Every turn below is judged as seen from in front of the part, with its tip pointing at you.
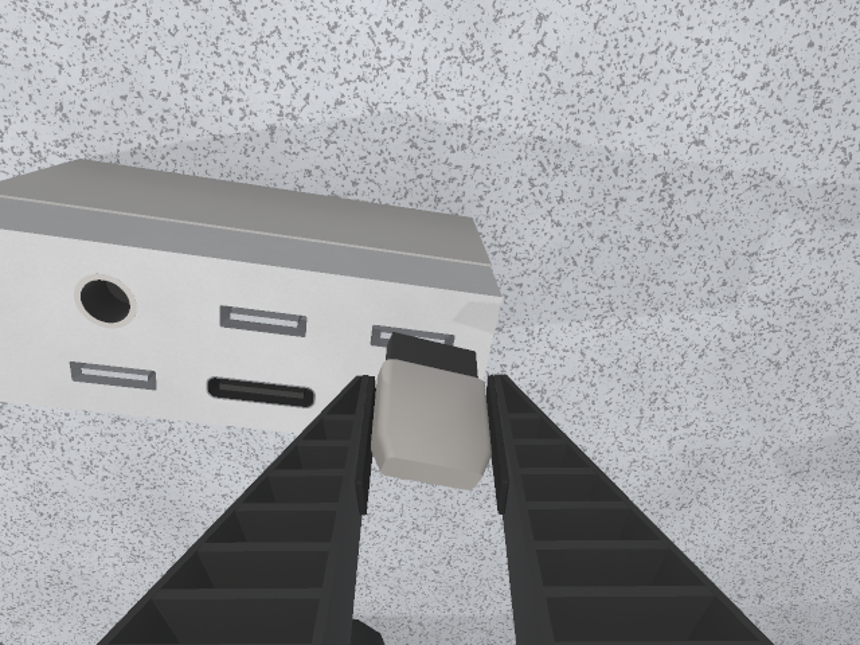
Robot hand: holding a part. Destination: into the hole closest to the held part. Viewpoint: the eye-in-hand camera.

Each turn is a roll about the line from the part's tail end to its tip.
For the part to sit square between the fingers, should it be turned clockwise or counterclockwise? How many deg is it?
19 degrees clockwise
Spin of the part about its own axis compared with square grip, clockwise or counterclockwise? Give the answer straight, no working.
Counterclockwise
